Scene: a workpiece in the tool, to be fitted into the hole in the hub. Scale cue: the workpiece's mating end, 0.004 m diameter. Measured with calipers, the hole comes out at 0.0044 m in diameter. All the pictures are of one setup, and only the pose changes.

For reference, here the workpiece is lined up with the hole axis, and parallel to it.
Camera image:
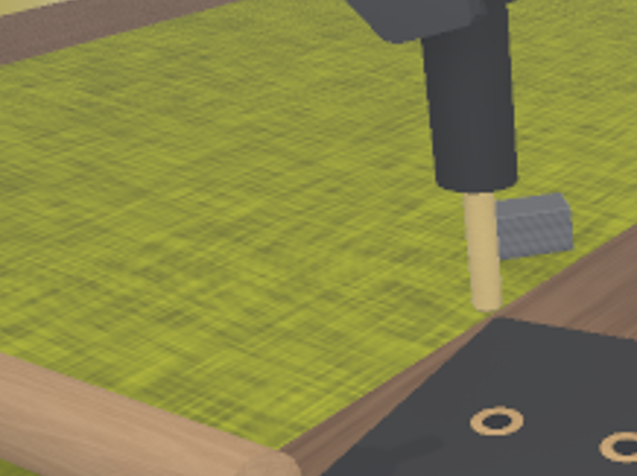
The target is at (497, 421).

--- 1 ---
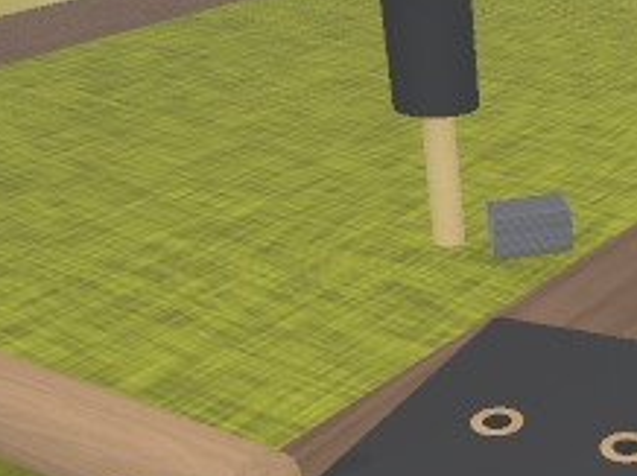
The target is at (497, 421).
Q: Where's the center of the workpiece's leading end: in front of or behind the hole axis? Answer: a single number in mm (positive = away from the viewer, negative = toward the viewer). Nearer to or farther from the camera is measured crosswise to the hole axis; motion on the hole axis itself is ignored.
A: -0.1

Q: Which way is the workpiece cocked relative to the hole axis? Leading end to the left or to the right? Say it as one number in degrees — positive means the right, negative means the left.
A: 0

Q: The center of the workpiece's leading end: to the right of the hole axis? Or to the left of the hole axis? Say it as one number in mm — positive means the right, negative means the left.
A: -4.2

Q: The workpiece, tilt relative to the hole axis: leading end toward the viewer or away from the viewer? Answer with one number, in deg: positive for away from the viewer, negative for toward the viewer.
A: 1
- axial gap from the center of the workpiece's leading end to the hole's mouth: 27.8 mm

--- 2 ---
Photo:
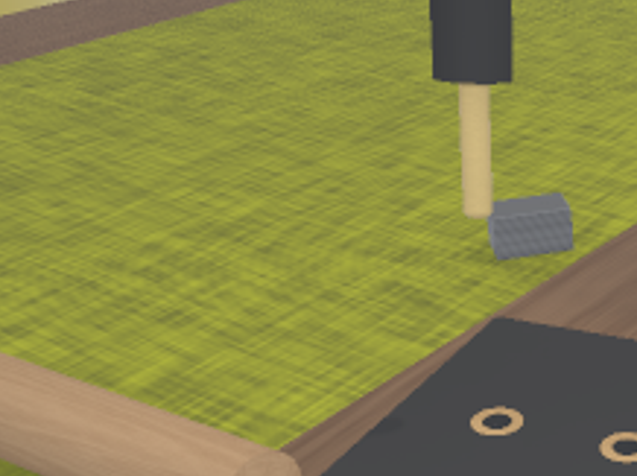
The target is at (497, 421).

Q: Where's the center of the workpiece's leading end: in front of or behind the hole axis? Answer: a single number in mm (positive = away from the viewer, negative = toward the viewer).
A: 8.3

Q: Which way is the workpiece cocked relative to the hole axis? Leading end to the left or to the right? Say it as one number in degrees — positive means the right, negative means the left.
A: -3

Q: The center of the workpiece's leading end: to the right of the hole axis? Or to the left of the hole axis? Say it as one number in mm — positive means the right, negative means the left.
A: -0.3

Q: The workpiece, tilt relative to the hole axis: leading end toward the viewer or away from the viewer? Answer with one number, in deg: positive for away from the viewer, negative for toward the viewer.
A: -8
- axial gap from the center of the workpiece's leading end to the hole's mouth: 28.4 mm

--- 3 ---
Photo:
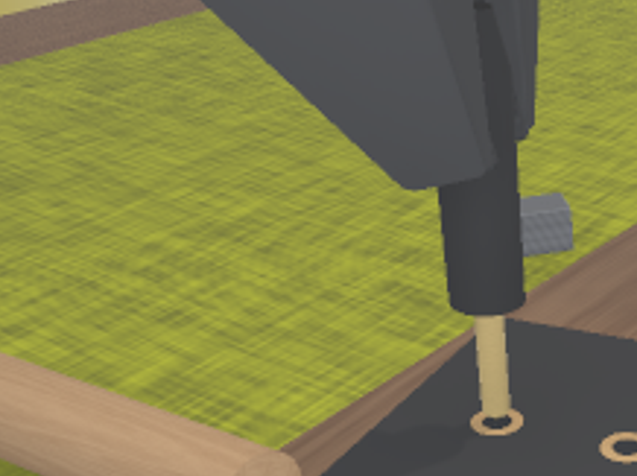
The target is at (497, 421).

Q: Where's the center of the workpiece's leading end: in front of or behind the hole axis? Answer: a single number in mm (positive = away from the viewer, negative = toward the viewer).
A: 0.0

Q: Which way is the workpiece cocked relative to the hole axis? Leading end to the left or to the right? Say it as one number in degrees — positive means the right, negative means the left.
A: 0

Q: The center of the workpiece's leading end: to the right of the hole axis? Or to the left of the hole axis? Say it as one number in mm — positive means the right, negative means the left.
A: 0.0

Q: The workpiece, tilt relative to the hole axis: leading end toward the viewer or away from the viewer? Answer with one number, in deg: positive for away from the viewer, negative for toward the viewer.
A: 0
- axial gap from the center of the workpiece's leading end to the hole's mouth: 1.4 mm

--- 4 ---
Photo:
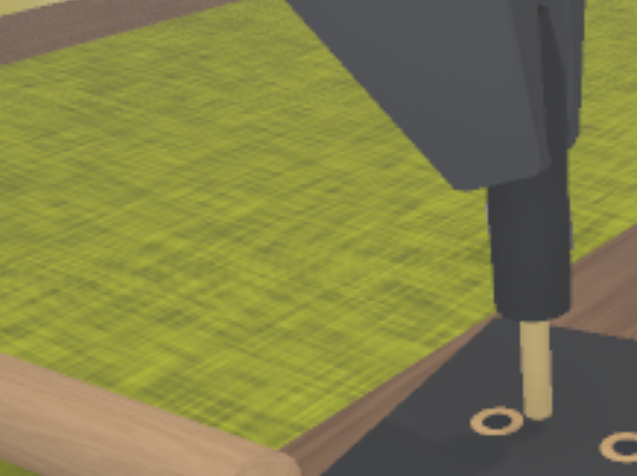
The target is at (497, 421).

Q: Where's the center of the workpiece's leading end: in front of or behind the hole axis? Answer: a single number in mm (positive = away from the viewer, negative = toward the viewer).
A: -2.0

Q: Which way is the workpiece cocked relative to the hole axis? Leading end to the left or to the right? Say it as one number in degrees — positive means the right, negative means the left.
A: 0

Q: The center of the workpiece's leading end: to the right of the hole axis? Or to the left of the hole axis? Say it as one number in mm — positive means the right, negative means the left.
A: 6.0

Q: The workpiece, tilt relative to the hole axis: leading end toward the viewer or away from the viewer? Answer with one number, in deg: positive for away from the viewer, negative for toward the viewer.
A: 2
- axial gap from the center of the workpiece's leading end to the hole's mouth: 1.9 mm

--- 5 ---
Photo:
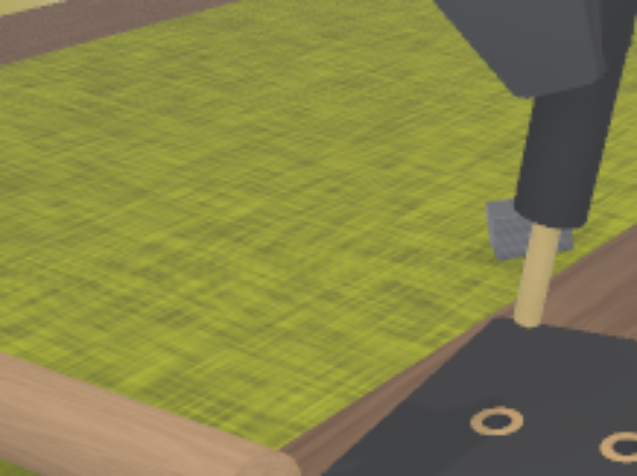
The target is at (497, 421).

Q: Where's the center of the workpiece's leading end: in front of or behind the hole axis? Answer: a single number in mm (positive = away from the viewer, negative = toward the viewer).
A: 8.4

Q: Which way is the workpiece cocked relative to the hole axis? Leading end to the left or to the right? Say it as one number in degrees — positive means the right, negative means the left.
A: -14

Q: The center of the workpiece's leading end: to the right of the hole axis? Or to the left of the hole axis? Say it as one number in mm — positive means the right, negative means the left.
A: 5.2

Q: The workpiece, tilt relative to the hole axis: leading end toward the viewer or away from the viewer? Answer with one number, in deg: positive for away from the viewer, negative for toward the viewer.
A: 4
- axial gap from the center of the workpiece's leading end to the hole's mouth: 11.6 mm

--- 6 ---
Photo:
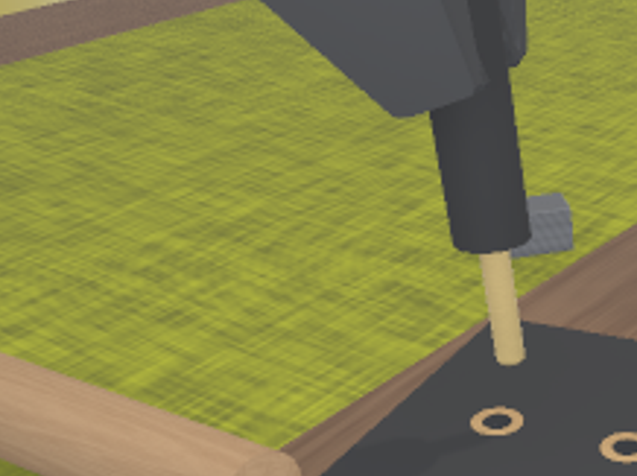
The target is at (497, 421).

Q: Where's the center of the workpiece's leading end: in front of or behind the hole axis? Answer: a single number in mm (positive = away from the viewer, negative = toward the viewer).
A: -1.2

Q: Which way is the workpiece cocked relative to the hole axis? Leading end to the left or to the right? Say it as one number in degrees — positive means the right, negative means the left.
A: 4

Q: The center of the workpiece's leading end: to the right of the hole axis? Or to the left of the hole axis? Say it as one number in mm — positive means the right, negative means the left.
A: 2.6

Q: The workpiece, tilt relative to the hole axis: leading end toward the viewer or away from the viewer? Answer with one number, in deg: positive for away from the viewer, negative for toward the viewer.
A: -2
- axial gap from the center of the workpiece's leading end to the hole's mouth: 10.5 mm

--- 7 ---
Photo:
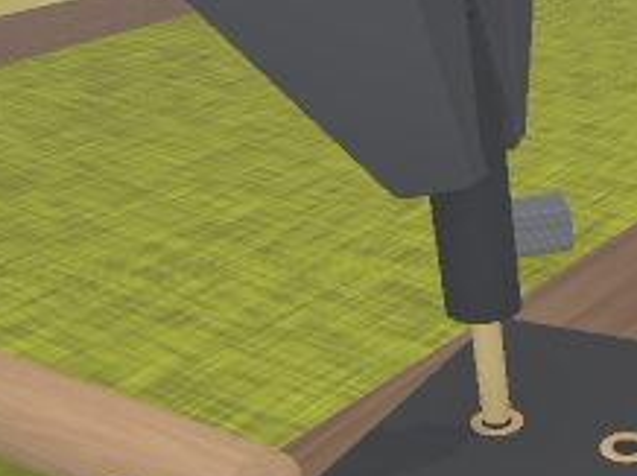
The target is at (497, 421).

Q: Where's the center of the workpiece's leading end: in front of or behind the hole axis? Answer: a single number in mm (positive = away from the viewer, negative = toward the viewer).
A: 0.0

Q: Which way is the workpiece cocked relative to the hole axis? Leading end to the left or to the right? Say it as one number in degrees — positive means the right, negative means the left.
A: 2

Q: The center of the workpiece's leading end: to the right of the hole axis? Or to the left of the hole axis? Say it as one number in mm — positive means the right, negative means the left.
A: 0.0

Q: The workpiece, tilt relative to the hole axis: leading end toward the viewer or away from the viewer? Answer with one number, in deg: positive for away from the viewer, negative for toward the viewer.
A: -1
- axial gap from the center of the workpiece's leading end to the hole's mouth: 0.2 mm
